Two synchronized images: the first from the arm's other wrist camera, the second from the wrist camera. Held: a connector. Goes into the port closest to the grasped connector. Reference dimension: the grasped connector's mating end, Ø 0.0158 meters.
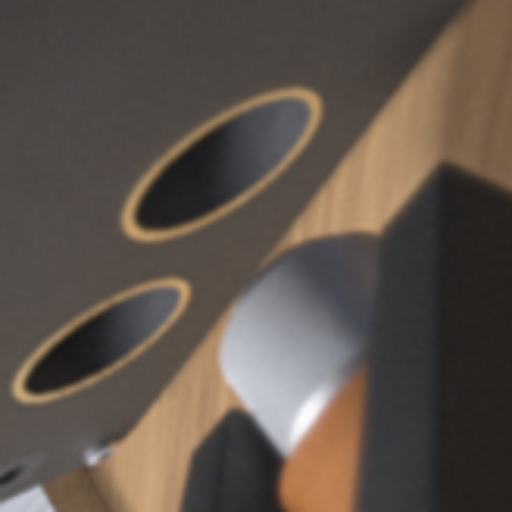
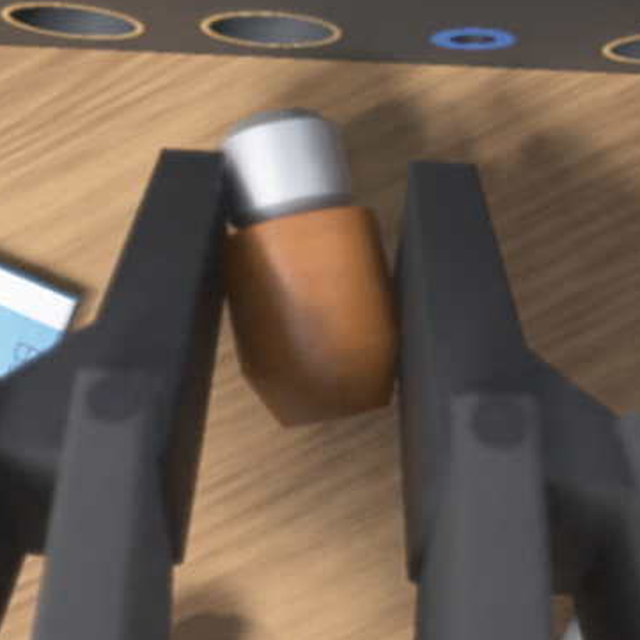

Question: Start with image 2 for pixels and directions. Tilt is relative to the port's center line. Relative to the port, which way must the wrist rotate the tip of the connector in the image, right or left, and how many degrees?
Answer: Right, 15 degrees

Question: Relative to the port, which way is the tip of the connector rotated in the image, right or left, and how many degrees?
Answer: Left, 15 degrees

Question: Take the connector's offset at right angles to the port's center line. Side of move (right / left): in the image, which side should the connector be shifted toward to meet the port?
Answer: Left

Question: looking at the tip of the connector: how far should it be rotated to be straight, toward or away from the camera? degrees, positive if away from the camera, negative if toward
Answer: -11°

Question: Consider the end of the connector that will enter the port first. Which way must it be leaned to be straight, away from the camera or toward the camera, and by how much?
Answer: Toward the camera, 11°

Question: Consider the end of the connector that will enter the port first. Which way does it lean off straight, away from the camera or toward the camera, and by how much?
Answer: Away from the camera, 11°

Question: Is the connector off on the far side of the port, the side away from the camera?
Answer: No

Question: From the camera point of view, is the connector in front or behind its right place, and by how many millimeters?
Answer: In front, 2.5 mm
